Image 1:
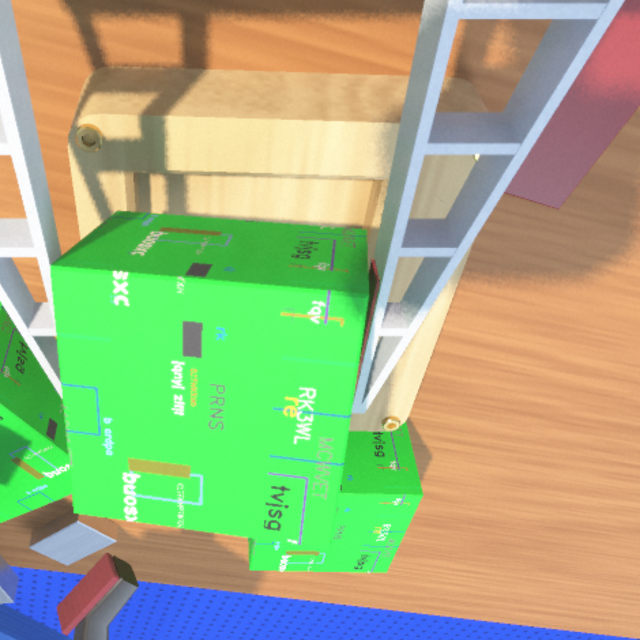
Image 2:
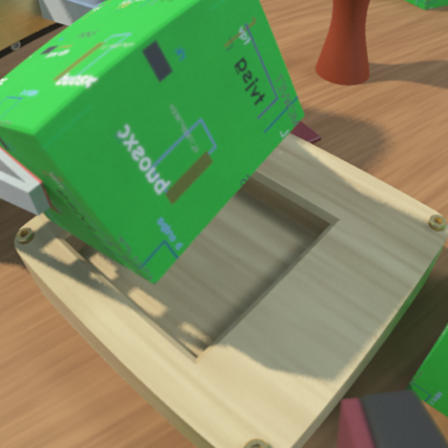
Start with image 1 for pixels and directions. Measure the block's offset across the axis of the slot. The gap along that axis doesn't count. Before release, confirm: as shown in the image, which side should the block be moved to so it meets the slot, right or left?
Right
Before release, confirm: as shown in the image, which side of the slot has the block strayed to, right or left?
Left
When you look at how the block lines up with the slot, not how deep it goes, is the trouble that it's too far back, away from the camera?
No
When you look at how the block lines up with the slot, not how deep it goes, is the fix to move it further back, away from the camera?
Yes
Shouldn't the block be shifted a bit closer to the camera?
No
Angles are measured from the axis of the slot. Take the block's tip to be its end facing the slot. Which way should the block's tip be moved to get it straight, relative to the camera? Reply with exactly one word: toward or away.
toward
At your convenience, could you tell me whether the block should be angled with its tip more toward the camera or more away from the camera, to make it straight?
Toward
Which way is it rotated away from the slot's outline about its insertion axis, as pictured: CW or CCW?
CCW
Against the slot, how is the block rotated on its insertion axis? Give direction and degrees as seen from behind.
Anticlockwise 1.8°
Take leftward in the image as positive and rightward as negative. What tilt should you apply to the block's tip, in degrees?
9.1°
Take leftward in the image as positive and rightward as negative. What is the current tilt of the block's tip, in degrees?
-9.1°
